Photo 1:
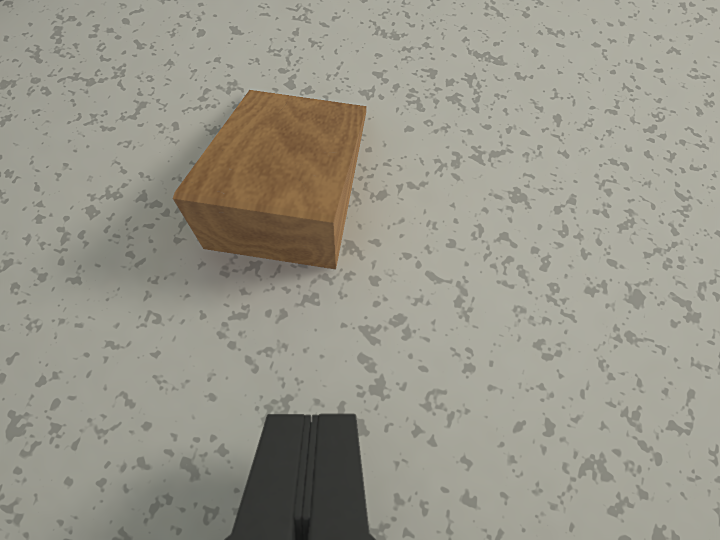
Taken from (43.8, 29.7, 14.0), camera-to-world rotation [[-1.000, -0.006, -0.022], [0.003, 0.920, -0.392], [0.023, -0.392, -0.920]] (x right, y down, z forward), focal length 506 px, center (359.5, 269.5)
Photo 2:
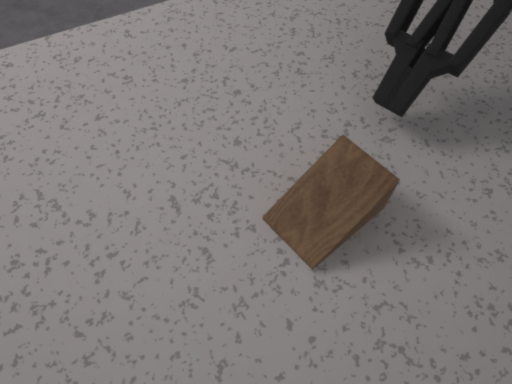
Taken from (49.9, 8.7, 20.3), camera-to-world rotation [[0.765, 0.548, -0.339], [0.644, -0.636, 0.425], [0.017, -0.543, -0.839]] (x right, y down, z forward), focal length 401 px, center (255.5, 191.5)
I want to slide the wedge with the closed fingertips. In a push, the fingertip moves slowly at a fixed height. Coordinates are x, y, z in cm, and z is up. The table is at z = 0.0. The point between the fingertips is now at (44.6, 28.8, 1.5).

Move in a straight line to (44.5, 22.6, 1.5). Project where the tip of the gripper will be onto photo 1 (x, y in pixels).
(325, 211)

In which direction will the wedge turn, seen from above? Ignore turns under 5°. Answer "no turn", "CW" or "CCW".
CCW

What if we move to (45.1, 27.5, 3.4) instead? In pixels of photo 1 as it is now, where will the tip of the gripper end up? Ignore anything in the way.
(286, 372)

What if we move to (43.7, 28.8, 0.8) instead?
(352, 444)

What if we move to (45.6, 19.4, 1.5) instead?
(289, 118)

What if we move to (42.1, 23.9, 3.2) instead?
(420, 225)
